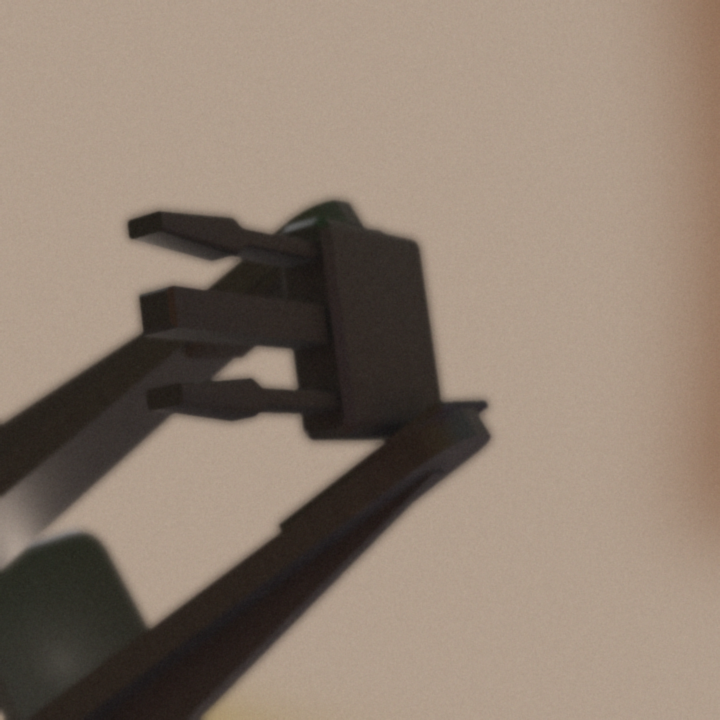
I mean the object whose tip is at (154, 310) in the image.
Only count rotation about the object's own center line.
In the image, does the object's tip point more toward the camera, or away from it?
toward
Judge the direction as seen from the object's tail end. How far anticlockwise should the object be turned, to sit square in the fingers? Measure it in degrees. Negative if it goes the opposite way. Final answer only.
-24
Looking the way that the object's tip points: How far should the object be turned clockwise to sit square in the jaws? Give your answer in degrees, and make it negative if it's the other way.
24
